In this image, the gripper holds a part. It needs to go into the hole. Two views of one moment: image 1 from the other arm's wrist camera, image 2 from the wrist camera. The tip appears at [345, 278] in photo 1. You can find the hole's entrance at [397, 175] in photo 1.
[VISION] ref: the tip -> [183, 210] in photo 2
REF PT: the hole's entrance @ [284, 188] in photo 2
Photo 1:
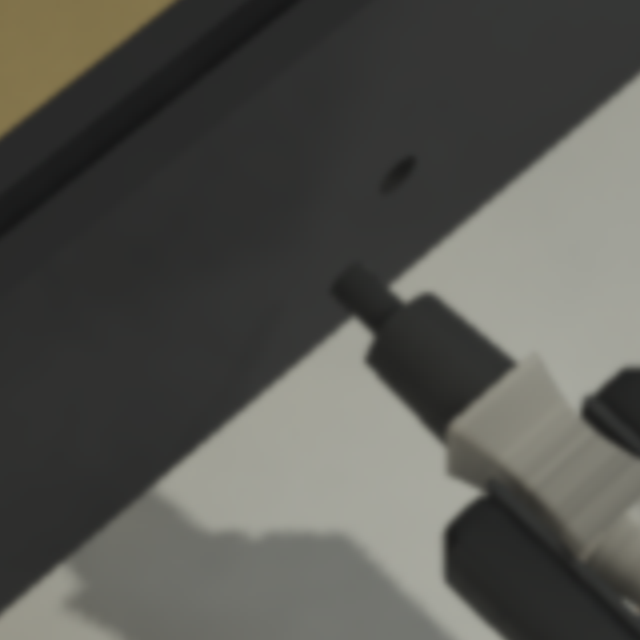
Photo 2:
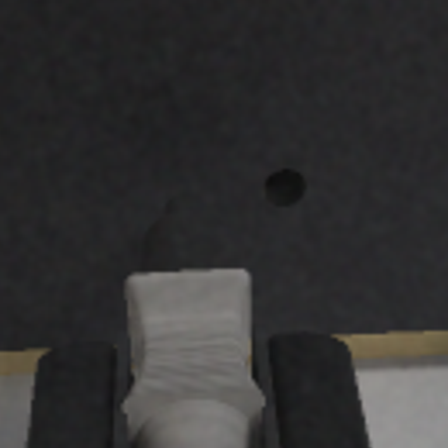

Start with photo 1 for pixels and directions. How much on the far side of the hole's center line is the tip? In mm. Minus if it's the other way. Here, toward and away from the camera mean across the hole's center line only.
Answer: -4
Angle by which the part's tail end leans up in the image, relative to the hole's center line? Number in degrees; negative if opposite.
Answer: +0.4
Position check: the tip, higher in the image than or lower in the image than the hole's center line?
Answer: Lower
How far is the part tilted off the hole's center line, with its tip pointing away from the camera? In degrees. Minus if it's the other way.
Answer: -0.1
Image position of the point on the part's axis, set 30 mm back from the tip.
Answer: [622, 536]
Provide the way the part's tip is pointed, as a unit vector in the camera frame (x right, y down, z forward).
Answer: [-0.69, -0.65, 0.32]
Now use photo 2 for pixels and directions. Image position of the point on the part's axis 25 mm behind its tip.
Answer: [192, 396]
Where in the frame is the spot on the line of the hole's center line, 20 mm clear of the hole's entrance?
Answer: [307, 321]
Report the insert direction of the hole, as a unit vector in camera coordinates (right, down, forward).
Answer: [0.01, -0.71, 0.70]
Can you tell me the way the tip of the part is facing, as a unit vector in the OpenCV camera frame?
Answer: [0.01, -0.71, 0.71]
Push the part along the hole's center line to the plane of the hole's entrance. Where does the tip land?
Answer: [182, 185]
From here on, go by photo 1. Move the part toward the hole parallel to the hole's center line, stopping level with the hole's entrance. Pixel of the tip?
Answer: [308, 243]
